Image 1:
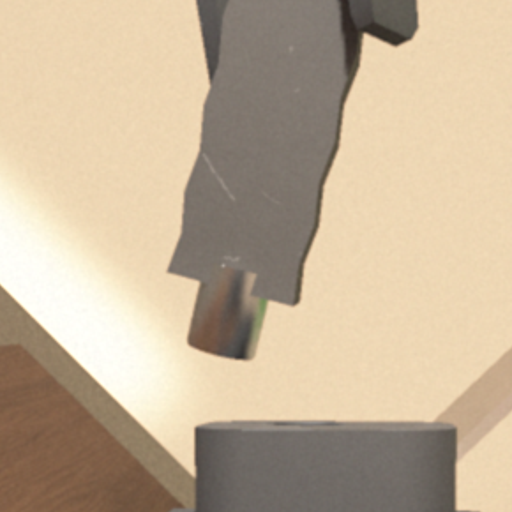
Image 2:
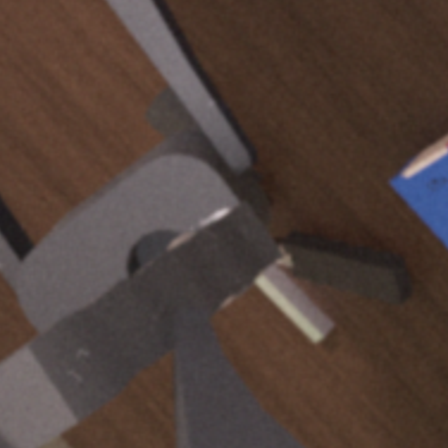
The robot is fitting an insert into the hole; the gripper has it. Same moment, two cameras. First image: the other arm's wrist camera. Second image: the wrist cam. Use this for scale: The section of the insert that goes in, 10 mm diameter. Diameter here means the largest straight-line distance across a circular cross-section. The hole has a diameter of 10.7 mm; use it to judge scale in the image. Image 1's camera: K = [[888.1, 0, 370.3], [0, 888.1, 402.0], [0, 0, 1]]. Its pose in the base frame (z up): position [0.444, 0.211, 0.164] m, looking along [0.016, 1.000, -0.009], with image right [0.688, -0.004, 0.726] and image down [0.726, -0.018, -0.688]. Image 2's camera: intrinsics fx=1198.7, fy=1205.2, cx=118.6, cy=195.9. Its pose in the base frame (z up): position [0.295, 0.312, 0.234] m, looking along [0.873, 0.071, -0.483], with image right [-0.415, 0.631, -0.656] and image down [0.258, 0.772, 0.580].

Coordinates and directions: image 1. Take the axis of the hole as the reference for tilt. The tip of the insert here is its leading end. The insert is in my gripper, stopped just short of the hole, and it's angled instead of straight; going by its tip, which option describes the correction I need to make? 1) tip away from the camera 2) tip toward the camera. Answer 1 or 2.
2

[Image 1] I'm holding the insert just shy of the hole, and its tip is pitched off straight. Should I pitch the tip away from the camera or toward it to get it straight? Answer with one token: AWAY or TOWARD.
TOWARD

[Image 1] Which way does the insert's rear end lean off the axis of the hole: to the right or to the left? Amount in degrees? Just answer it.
right, 13°

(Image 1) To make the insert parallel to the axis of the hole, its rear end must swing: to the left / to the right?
left

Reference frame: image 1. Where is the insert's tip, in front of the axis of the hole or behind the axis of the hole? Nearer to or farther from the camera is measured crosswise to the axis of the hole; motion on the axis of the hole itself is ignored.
behind
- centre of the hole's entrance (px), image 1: [305, 423]
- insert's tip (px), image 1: [220, 350]
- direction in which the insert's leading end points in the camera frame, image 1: [-0.26, 0.95, 0.18]
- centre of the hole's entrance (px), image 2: [165, 268]
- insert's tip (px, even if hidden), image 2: [236, 245]
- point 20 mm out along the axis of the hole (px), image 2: [145, 311]
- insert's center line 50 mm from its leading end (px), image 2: [45, 385]
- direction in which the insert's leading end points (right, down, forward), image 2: [0.44, -0.23, 0.87]
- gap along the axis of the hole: 10 mm
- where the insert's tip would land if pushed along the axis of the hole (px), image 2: [241, 227]
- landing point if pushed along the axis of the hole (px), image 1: [220, 422]
